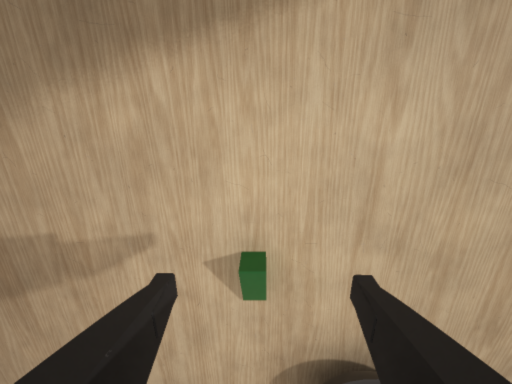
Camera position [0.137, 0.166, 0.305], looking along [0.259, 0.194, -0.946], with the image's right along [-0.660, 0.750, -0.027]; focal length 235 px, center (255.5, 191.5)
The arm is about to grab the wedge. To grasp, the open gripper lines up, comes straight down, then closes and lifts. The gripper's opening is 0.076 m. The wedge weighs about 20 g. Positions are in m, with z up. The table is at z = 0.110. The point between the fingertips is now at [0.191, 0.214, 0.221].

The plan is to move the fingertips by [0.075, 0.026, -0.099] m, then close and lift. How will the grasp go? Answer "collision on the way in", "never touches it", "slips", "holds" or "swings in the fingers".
holds
